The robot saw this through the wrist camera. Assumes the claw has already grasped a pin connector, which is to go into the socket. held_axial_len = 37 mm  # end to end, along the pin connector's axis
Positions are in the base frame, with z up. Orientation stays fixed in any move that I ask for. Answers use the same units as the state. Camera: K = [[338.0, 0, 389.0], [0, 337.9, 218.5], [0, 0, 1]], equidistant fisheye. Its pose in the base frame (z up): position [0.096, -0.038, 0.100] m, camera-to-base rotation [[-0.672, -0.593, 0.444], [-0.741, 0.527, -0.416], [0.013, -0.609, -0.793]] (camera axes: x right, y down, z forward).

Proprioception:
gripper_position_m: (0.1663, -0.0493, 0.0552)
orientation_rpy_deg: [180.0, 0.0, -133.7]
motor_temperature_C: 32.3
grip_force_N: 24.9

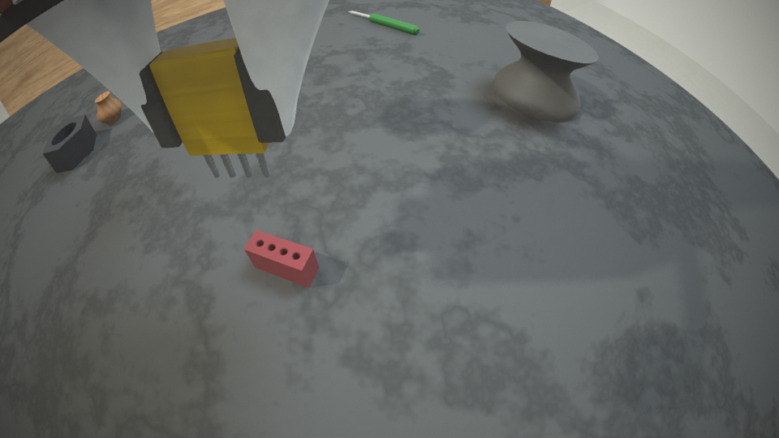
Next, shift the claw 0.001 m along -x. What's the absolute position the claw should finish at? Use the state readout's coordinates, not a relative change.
(0.1653, -0.0493, 0.0552)
